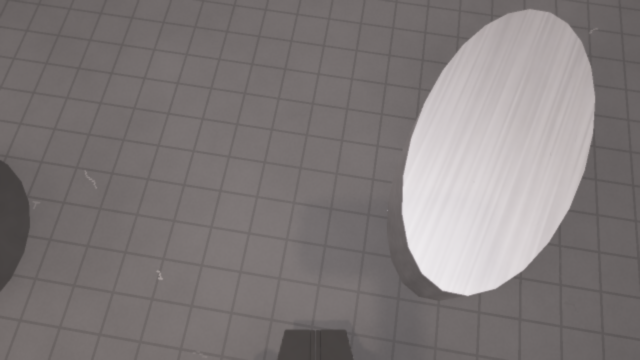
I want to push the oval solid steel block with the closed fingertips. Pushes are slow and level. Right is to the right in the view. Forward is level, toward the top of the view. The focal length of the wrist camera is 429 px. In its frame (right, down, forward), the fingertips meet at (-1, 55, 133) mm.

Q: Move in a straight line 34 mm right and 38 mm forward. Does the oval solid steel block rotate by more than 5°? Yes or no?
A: No
